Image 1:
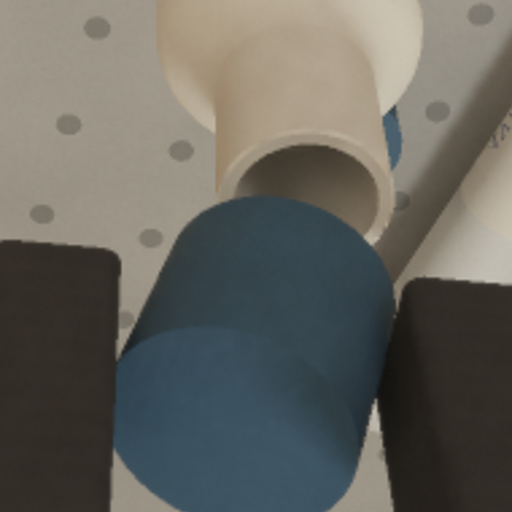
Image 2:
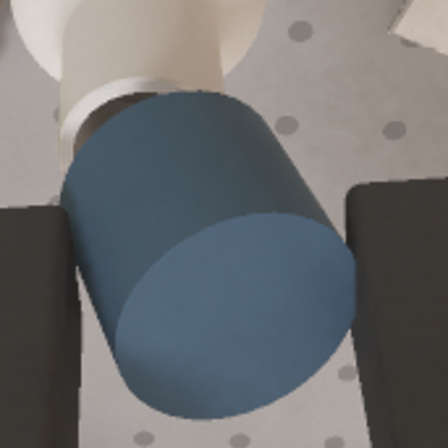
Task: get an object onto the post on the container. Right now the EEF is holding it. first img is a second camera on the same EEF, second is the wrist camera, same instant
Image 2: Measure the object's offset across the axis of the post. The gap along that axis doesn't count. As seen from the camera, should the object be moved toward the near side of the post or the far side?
far

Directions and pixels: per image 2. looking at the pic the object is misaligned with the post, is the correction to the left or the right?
to the left

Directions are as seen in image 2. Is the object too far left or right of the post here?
right

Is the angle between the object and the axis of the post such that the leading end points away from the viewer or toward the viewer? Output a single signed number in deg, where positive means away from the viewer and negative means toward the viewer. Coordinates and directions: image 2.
0

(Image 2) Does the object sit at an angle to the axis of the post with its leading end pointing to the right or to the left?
Left

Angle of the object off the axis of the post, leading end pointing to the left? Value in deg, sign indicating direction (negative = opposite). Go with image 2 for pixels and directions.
16

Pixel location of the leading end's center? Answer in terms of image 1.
(280, 291)

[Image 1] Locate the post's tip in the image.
(305, 204)

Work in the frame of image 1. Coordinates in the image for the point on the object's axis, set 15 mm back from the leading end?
(233, 420)

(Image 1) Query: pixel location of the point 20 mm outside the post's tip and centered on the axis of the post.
(322, 374)

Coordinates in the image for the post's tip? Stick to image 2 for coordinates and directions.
(144, 151)

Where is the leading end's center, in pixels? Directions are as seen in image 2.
(170, 187)

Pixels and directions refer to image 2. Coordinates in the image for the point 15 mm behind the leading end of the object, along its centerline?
(234, 308)

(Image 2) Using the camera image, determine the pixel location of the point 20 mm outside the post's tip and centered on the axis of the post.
(149, 312)

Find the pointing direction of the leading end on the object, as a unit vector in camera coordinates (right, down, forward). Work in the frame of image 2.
[-0.32, -0.47, 0.82]

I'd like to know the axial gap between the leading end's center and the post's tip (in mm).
8 mm

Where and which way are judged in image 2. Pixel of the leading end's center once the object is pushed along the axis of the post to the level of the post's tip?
(167, 125)

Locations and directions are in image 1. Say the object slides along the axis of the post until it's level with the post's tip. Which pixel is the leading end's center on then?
(275, 225)

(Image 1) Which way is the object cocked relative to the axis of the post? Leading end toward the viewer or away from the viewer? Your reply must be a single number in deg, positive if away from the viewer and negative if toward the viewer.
4

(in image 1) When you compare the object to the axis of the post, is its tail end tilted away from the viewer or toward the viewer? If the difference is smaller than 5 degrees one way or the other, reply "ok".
ok
